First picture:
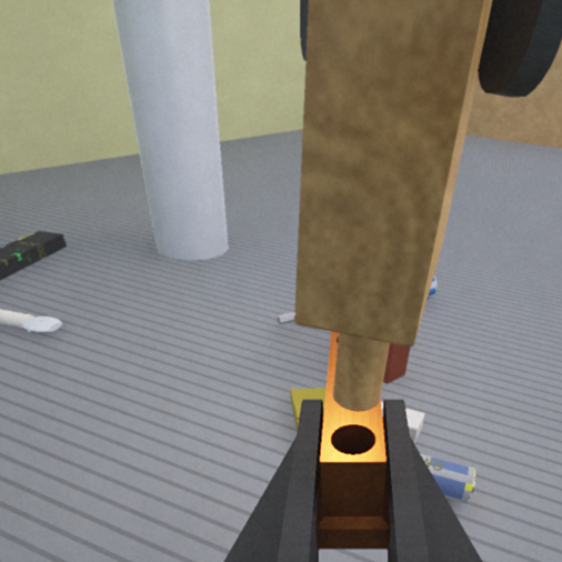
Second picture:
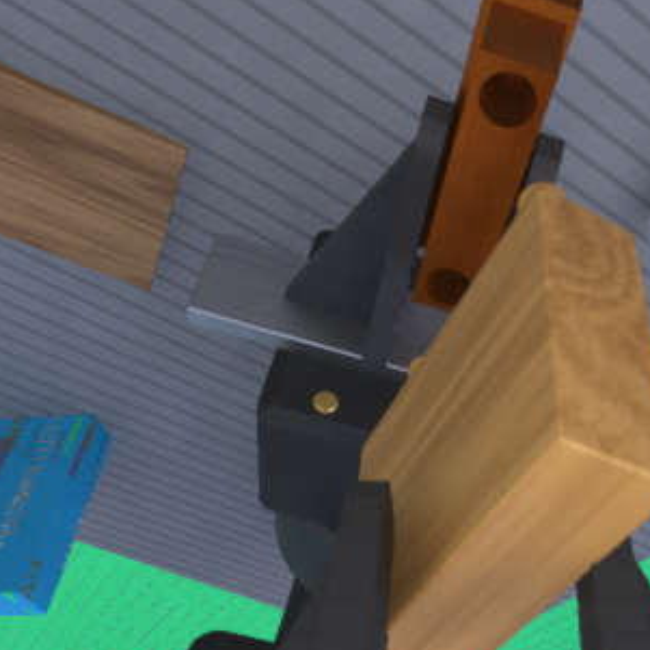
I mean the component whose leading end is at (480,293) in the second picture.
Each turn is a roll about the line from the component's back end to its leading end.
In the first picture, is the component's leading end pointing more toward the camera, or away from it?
away
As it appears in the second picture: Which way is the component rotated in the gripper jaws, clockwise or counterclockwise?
clockwise
